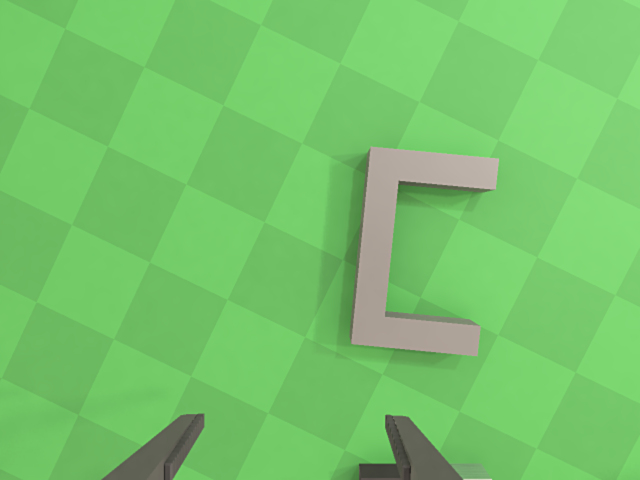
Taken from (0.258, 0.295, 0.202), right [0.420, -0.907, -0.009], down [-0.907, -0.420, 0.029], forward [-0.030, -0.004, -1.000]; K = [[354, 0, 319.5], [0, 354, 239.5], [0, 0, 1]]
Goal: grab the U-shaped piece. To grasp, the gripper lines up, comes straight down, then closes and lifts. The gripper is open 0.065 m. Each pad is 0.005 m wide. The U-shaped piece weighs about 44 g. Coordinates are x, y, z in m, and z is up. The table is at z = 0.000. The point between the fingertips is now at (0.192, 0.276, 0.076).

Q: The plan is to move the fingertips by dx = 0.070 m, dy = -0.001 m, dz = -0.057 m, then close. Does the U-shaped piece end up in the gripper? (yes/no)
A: no
